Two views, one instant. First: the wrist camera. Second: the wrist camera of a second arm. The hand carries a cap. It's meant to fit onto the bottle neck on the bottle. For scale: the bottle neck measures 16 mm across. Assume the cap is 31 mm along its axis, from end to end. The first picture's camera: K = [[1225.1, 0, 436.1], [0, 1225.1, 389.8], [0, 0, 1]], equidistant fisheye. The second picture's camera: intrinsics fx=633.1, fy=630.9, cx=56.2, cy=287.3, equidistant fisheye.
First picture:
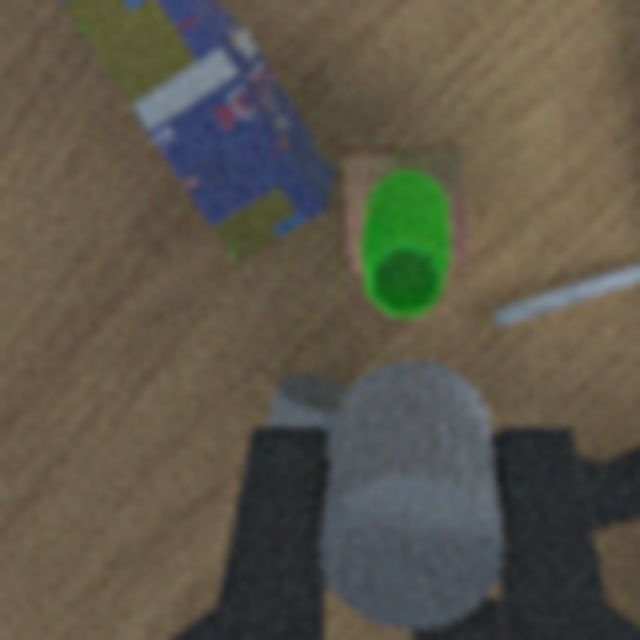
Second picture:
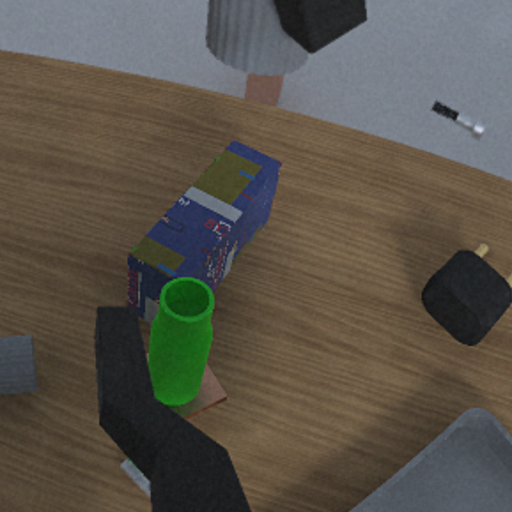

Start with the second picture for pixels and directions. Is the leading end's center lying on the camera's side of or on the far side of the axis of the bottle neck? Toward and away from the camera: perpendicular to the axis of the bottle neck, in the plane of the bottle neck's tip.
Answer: Far side

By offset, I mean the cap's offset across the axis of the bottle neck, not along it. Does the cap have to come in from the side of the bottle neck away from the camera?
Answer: Yes

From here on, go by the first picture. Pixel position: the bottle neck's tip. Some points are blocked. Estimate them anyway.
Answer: (404, 281)

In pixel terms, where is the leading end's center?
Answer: (412, 430)

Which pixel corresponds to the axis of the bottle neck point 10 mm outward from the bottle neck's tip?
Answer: (404, 298)

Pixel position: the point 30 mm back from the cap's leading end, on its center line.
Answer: (412, 548)

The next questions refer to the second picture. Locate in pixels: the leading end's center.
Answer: (257, 46)

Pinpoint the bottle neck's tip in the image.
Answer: (187, 298)

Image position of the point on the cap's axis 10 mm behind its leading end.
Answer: (263, 3)

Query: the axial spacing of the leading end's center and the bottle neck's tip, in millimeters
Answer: 83.8 mm

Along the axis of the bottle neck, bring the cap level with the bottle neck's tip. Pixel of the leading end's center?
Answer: (213, 293)

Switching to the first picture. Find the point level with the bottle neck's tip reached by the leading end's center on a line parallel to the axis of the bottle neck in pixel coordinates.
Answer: (413, 243)

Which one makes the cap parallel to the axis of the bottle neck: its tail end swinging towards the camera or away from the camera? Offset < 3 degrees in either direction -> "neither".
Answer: neither

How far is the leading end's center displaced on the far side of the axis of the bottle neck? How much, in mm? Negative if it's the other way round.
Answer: -7.9

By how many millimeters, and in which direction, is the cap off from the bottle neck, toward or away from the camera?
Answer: 7.9 mm toward the camera
